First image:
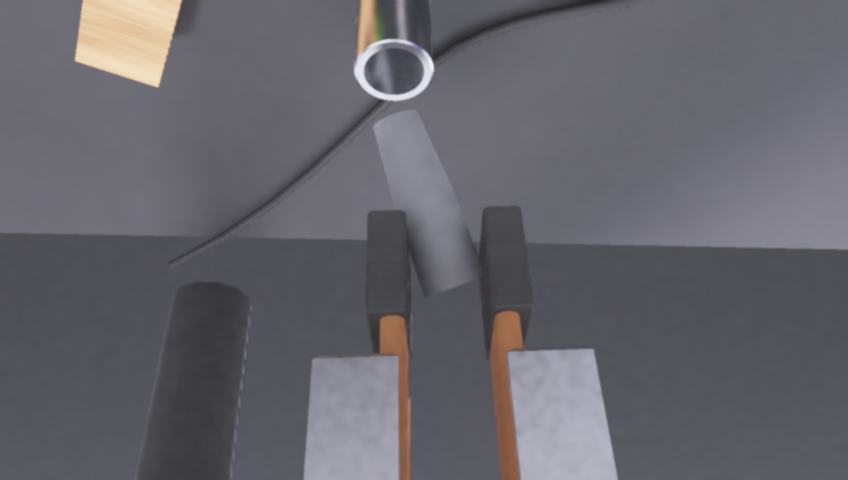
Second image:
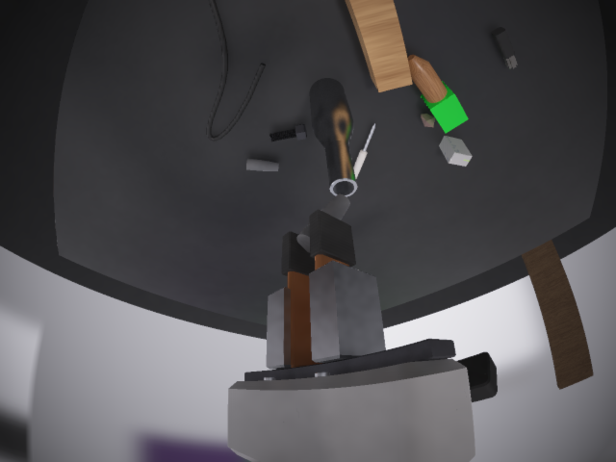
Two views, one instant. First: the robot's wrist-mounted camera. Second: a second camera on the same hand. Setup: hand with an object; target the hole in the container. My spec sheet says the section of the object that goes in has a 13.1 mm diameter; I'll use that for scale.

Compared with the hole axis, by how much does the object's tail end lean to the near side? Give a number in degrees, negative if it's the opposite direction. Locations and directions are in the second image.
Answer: 12
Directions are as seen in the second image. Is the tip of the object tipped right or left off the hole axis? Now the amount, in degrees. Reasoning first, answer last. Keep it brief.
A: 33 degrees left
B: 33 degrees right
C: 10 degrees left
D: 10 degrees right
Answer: Tip at x=342, y=201
30 mm back along its center line: x=316, y=234
If it were straight, that would be at x=348, y=243
The difference has a component of 30.5 px left
At about 1.88 px/mm, that's 30.5 / 1.88 = 16.2 mm
Its tail end leans asin(16.2 / 30) = 33° that way, so its tip points right
Answer: B
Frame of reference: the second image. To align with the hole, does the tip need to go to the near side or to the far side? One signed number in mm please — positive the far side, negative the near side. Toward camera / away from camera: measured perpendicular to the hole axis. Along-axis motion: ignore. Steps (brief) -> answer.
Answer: The second image: tip at x=342, y=201, hole at x=343, y=188
The first image: tip at x=395, y=119, hole at x=393, y=72
Let g be the gap along the axis, d the offset away from the second image's camera, and s the offset to the right in the second image
s ≈ -1.8 mm
In the second image it looks 7.3 mm out along the axis: 0.73 g + 0.68 d = 7.3
In the first image it looks 9.8 mm out along the axis: 0.66 g - 0.6 d - 0.44 s = 9.8
Solving: g = 11.8 mm, d = -2.0 mm
Answer: 2.0
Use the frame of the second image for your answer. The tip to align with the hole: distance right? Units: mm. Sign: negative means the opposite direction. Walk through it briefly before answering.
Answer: Tip at x=342, y=201, hole at x=343, y=188
Gap along the axis ≈ 11.8 mm
Pushed straight in, it lands at x=340, y=186
Its miss has a component of 2.9 px left
Scale that way ≈ 1.59 px/mm
Offset = 2.9 / 1.59 = 1.8 mm
Answer: 1.8
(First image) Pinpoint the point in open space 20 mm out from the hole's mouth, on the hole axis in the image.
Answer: x=394, y=139
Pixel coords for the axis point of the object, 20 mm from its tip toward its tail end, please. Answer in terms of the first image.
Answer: x=426, y=206
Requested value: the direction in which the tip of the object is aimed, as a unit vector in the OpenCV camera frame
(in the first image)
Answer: [-0.34, -0.94, 0.07]
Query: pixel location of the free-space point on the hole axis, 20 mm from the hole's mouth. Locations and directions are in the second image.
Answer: x=347, y=213
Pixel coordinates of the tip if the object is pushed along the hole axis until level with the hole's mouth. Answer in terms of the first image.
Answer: x=395, y=81
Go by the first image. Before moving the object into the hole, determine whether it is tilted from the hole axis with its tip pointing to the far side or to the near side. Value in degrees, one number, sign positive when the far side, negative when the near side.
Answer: -29
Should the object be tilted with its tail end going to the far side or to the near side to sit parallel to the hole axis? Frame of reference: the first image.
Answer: near side
